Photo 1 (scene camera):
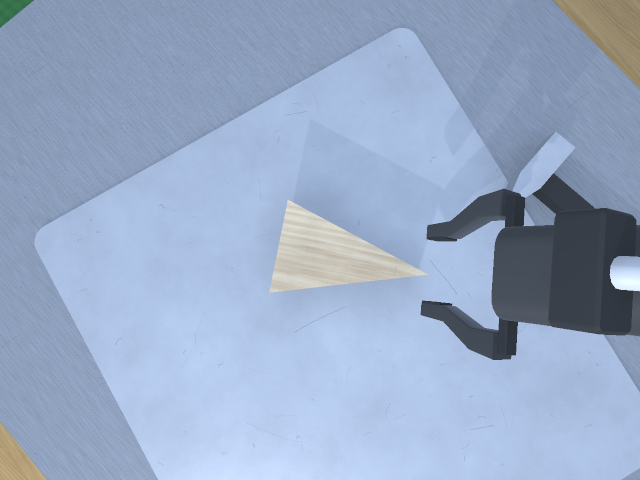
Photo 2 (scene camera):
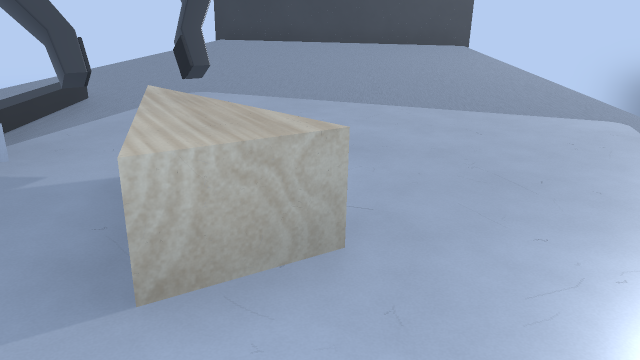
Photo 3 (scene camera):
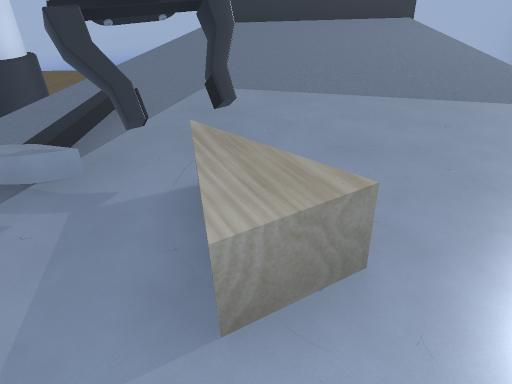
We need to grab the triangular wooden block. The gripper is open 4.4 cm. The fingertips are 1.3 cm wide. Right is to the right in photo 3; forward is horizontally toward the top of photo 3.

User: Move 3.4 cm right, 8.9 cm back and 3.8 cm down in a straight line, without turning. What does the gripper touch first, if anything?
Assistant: The triangular wooden block
